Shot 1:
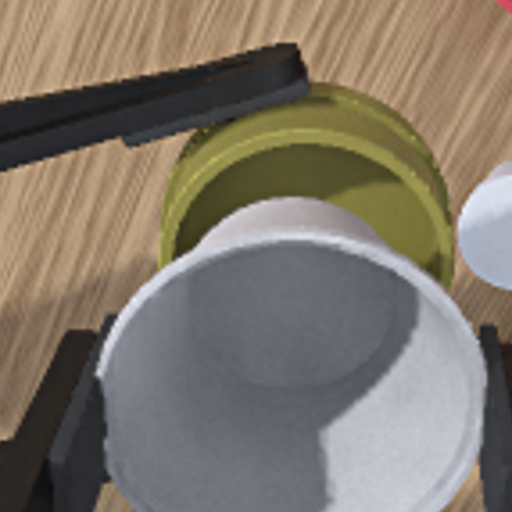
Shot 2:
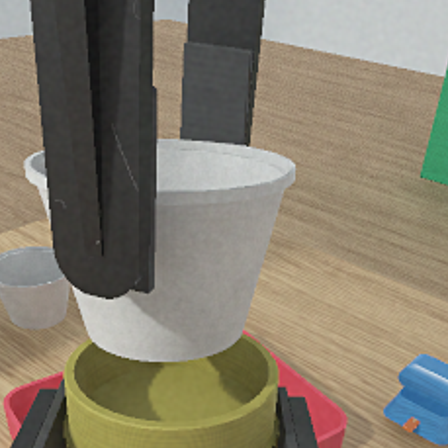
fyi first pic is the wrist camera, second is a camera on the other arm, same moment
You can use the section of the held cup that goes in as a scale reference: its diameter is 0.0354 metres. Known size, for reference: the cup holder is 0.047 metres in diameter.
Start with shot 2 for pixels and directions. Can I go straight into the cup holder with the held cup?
Yes. It's lined up and straight, so slide it straight in.
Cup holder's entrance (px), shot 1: (308, 271)
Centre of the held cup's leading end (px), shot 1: (293, 298)
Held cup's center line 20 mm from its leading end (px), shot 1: (294, 356)
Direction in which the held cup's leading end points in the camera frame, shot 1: [-0.11, -0.41, 0.91]
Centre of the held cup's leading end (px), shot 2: (166, 324)
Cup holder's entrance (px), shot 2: (173, 365)
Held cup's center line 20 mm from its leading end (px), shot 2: (164, 240)
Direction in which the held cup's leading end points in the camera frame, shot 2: [-0.03, 0.87, 0.49]
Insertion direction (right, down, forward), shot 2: [-0.05, 0.86, 0.51]
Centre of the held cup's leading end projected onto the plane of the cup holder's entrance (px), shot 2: (166, 369)
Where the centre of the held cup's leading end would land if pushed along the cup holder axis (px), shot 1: (294, 267)
